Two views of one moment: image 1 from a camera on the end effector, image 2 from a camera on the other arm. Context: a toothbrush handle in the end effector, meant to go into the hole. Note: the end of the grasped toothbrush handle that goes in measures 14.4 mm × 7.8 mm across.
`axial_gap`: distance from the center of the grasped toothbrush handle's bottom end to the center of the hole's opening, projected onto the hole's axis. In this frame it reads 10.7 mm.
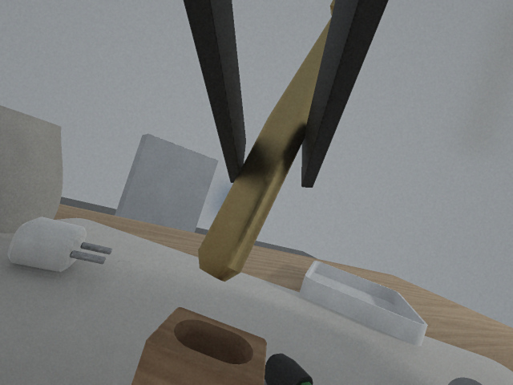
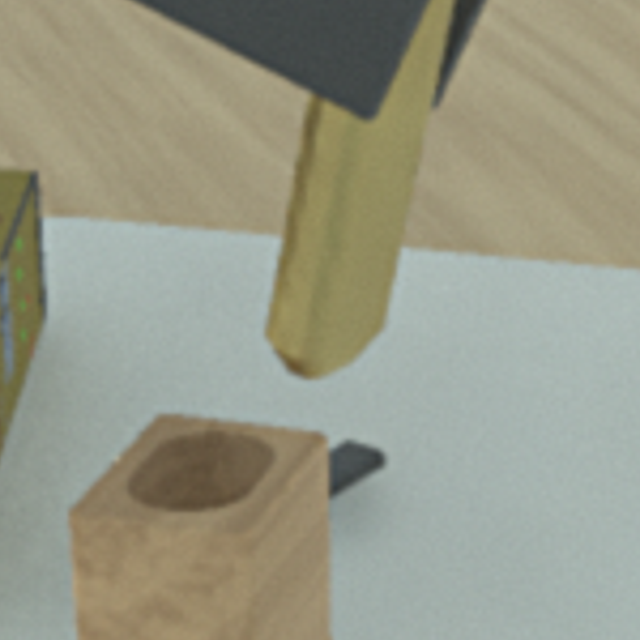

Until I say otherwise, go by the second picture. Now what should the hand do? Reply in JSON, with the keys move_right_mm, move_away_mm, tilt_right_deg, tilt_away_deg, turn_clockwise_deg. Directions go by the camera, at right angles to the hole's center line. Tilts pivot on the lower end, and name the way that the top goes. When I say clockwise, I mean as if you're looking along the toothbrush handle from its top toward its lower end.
{"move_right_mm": -12.2, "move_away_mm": -2.9, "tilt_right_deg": -10, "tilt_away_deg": 11, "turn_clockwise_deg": -23}

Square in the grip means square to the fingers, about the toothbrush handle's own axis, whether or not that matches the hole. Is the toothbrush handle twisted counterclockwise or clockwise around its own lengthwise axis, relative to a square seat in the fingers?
Clockwise

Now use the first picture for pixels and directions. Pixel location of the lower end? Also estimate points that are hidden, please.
(212, 274)

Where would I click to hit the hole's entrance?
(214, 339)

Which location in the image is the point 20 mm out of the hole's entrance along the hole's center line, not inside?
(240, 258)

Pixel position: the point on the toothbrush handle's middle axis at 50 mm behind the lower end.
(285, 128)

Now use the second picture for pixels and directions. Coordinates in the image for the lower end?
(319, 360)

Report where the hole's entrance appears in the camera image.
(201, 470)

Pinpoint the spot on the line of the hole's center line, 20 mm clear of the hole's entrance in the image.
(194, 288)

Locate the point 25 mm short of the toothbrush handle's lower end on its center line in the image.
(361, 148)

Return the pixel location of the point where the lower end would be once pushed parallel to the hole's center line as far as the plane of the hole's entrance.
(321, 455)

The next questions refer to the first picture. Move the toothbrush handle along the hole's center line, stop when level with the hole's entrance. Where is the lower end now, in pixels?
(199, 311)

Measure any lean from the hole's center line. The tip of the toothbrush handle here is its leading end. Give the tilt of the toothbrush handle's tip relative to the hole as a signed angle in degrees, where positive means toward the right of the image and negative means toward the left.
-8°

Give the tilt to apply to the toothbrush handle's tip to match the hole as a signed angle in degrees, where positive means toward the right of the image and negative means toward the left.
+8°
